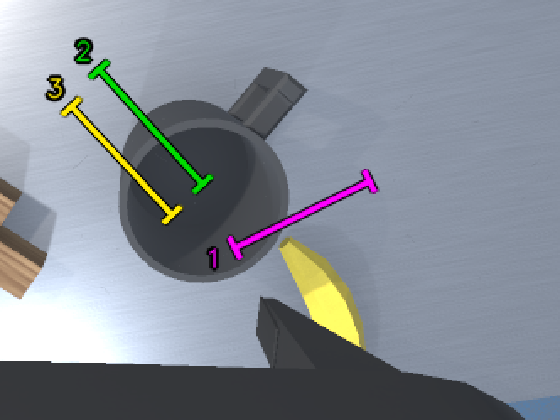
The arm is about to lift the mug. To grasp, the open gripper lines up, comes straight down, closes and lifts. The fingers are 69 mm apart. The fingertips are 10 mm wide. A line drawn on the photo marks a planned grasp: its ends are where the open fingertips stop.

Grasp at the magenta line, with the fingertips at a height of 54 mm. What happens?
A finger hits the mug on the way in.
